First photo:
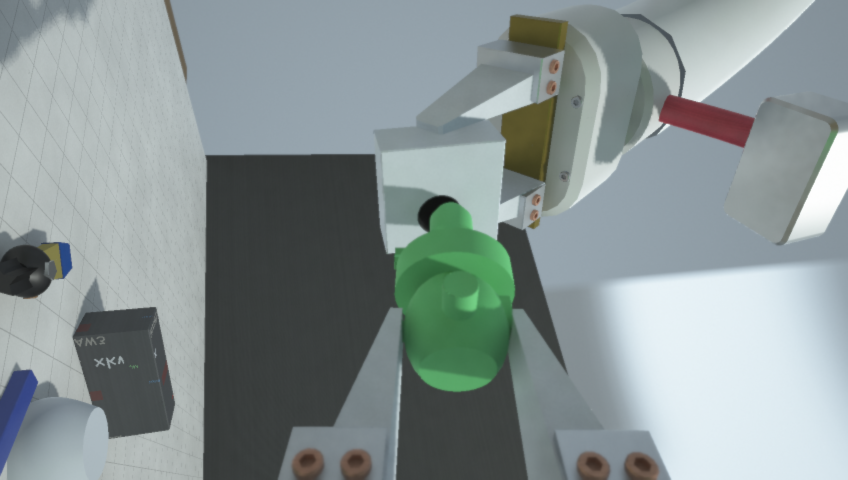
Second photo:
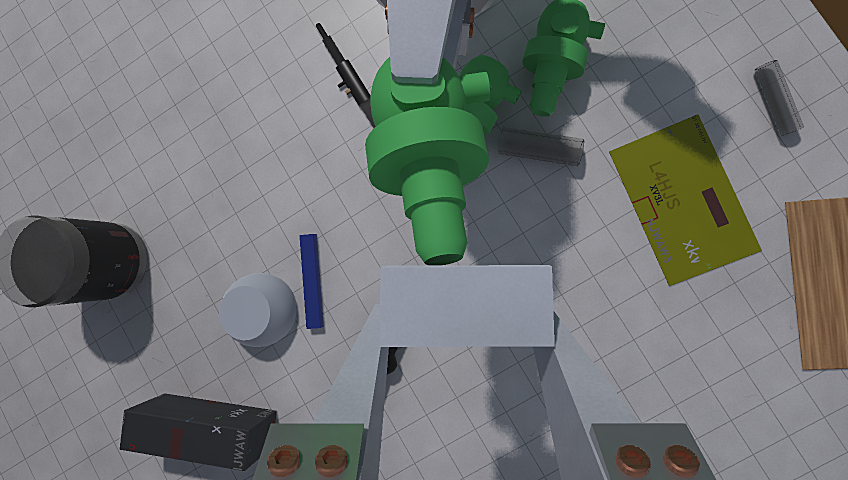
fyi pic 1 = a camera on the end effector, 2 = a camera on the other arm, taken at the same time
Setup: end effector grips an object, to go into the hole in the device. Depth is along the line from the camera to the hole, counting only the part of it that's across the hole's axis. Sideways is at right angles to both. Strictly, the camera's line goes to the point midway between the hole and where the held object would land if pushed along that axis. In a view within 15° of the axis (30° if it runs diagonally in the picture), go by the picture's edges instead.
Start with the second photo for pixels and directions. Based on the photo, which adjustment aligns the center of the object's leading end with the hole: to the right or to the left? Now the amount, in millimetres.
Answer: 1.3 mm left
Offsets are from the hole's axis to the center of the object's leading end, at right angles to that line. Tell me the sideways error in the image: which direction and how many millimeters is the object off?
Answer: Right, 1.3 mm
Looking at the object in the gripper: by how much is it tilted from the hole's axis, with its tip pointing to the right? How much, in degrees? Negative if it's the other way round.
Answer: 9
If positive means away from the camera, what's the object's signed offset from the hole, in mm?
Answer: -3.4 mm
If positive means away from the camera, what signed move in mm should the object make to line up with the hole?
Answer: +3.4 mm
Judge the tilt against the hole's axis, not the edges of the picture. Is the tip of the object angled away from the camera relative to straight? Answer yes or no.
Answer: no
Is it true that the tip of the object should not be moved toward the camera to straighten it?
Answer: Yes
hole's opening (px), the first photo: (439, 215)
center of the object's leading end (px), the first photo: (450, 214)
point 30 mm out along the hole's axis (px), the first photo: (461, 265)
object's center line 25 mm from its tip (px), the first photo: (453, 265)
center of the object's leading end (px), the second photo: (443, 260)
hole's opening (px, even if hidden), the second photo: (439, 269)
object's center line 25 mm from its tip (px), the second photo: (430, 177)
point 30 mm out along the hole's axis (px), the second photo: (438, 165)
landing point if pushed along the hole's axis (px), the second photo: (443, 269)
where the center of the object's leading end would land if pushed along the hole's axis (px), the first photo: (449, 211)
